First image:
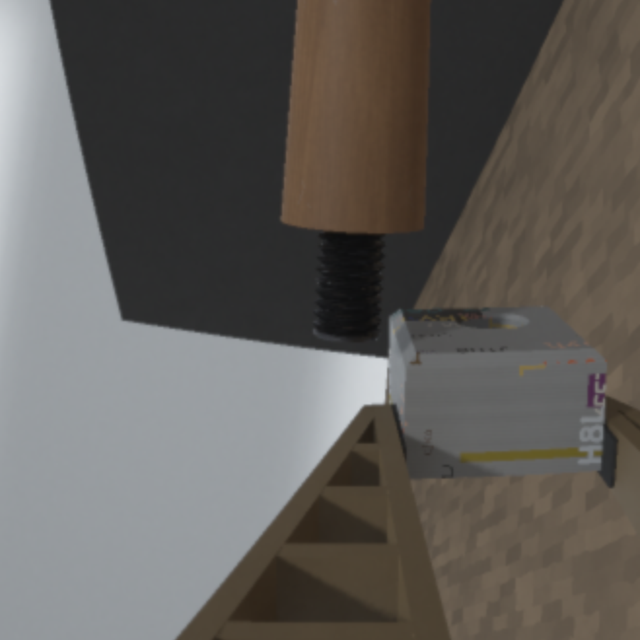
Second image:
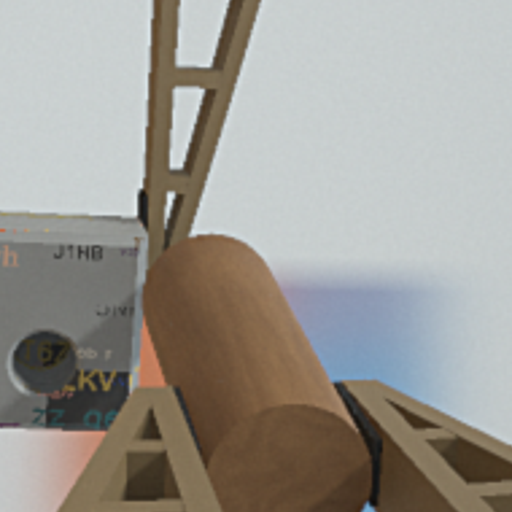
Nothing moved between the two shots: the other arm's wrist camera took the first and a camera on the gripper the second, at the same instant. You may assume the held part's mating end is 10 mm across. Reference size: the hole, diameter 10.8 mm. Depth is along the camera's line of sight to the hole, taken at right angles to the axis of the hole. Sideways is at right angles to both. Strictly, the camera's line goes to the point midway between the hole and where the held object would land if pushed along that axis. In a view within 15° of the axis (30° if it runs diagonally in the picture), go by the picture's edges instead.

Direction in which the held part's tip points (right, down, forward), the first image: [-0.05, 1.00, -0.02]
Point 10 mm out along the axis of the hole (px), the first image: (493, 260)
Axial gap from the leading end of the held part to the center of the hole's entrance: 1.8 mm
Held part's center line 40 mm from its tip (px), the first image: (361, 57)
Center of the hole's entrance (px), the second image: (44, 364)
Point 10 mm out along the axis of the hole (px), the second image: (47, 382)

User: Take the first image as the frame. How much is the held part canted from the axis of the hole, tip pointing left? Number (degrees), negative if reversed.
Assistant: 3

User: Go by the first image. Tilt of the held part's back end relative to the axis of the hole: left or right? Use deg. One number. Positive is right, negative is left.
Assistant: 3

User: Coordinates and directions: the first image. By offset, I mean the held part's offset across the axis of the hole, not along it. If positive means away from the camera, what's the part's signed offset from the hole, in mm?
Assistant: -18.7 mm

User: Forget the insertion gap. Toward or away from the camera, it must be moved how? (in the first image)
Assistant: Away from the camera
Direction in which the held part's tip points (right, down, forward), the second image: [0.00, -0.01, 1.00]
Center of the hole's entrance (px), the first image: (492, 320)
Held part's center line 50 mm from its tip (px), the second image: (236, 363)
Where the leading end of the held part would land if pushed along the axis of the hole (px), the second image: (196, 272)
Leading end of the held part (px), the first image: (346, 335)
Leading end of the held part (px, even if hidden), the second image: (198, 274)
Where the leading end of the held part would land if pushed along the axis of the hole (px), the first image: (346, 347)

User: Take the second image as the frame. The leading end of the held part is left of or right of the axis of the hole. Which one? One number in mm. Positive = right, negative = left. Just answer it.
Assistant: 28.5

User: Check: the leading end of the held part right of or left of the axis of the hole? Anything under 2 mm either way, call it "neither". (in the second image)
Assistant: Right
